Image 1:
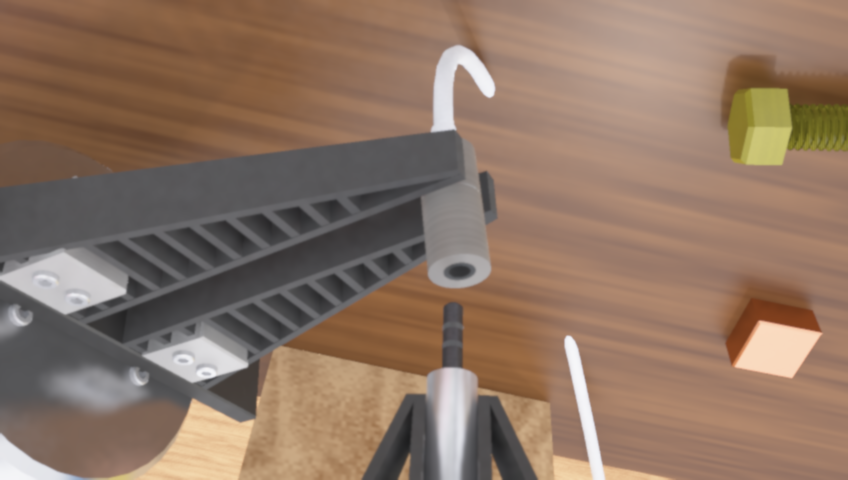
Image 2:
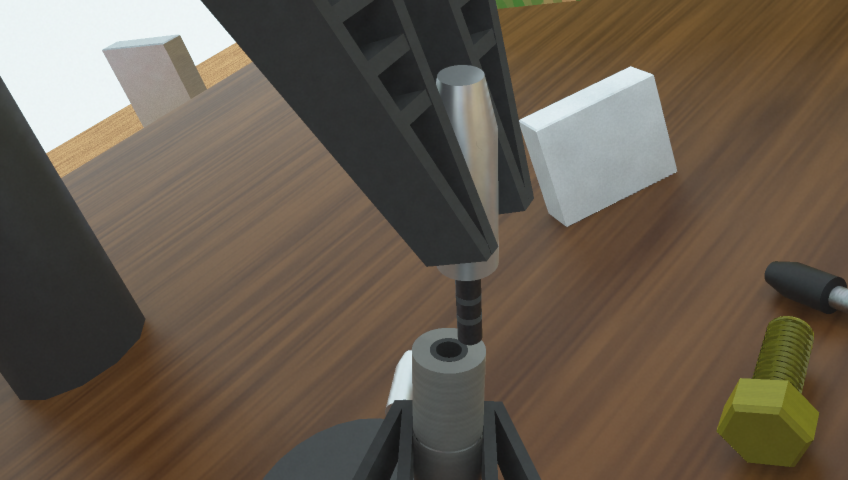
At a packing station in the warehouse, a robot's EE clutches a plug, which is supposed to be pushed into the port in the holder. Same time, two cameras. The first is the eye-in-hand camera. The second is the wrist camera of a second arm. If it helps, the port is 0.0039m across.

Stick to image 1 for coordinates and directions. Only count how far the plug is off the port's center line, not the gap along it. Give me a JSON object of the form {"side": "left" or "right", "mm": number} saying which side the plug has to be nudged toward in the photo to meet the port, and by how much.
{"side": "right", "mm": 1.7}
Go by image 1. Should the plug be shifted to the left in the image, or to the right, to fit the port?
It should be shifted to the right.
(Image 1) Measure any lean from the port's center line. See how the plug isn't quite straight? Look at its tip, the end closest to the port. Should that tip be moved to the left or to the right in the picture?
Left
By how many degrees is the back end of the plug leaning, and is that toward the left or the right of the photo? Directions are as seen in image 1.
6°, toward the left.
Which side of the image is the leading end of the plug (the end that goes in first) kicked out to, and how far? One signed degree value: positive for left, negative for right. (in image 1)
-6°
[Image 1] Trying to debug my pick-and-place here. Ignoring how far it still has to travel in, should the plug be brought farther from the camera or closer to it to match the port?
Closer
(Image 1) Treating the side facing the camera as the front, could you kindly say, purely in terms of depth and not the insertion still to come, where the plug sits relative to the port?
Behind it
